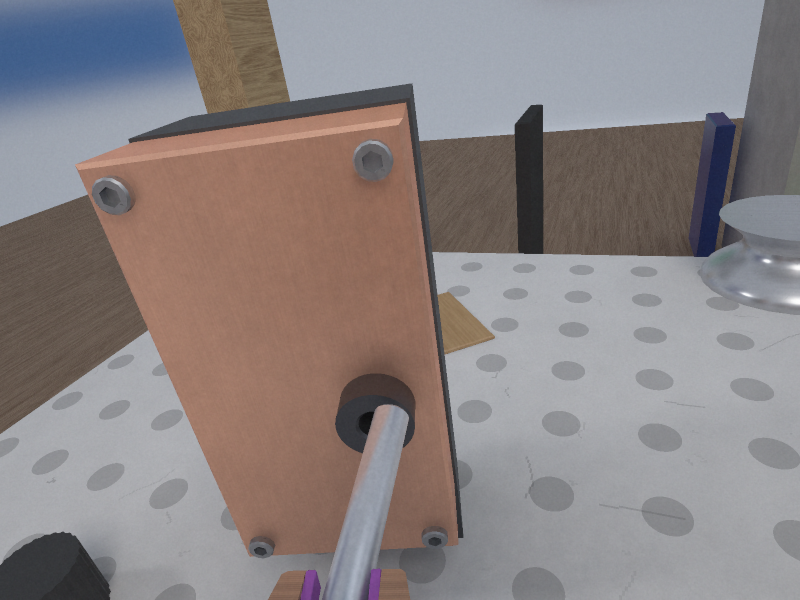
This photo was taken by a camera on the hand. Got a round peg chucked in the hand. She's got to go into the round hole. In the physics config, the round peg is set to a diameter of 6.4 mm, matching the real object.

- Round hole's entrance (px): [374, 426]
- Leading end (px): [392, 412]
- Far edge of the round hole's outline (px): [373, 438]
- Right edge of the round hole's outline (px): [391, 428]
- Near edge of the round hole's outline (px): [376, 413]
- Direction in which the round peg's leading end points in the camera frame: [0.20, -0.68, 0.70]
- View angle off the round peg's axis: 58 degrees
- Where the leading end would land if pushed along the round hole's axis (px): [393, 399]
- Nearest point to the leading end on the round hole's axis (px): [373, 440]
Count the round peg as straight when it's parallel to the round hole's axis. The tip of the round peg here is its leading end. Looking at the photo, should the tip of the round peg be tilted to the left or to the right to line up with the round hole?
To the left.
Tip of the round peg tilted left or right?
Right
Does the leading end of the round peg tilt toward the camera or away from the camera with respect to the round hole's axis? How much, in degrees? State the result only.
17 degrees toward
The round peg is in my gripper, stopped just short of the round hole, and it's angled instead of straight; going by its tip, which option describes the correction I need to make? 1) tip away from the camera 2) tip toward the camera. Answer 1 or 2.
1
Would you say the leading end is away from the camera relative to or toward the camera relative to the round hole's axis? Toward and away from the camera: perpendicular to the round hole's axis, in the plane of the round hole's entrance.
Toward
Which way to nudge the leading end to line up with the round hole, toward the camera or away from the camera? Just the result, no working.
Away
